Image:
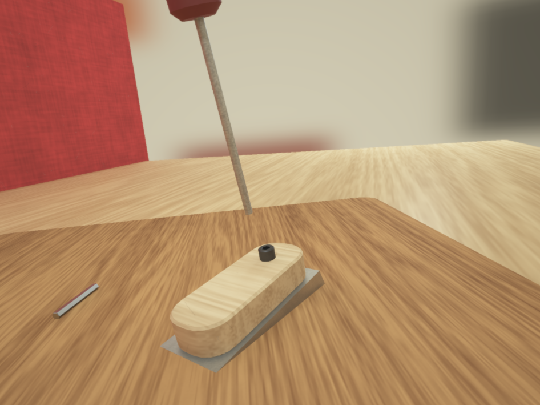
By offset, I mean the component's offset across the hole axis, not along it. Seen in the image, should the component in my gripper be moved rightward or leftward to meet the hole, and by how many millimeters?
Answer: Rightward, 5 mm
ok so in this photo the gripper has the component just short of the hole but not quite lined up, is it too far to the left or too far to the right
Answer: too far to the left
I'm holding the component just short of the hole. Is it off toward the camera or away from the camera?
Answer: It's off away from the camera.
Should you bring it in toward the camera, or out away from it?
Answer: In toward the camera
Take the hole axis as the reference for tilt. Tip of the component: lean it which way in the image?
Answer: Left
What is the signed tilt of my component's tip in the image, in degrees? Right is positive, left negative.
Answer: 3.5°
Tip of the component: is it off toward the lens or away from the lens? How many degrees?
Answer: Away from the lens, 5.5°
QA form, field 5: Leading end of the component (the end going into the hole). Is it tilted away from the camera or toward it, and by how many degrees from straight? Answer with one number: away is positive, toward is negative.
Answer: 5.5°
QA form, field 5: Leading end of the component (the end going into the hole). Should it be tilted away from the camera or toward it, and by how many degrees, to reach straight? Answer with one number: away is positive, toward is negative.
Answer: -5.5°
